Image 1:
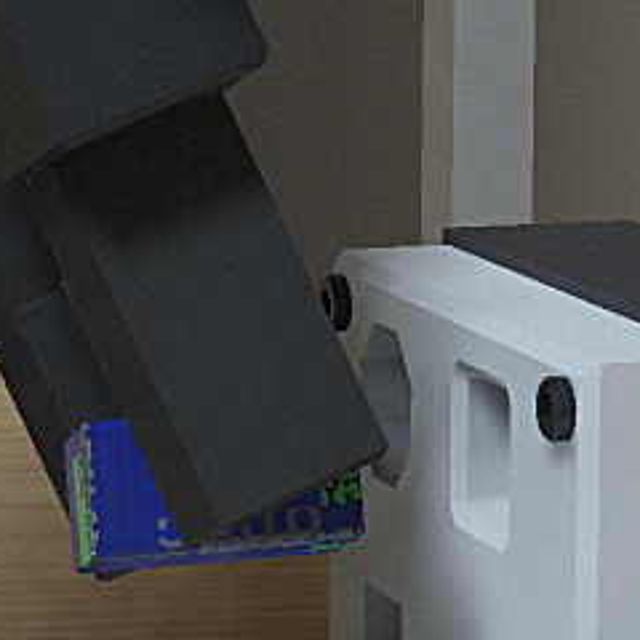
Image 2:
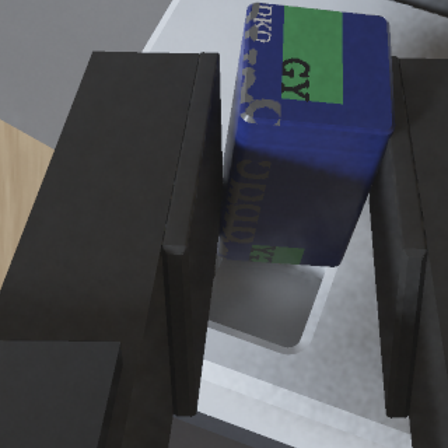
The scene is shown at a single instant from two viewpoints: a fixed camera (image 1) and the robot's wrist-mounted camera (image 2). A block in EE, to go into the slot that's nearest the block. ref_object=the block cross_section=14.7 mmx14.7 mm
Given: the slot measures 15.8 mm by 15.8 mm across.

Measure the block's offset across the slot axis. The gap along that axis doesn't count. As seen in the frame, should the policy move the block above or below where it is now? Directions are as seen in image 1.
Above
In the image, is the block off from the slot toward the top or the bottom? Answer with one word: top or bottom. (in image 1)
bottom
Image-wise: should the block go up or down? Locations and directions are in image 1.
Up
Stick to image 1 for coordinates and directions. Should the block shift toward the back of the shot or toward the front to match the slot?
Toward the front
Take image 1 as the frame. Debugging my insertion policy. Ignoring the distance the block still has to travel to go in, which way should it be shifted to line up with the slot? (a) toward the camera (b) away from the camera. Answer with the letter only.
a
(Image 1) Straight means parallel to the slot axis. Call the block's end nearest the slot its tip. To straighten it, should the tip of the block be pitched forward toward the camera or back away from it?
The tip should be pitched back away from the camera.
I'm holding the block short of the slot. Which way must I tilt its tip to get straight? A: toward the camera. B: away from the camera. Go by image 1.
B
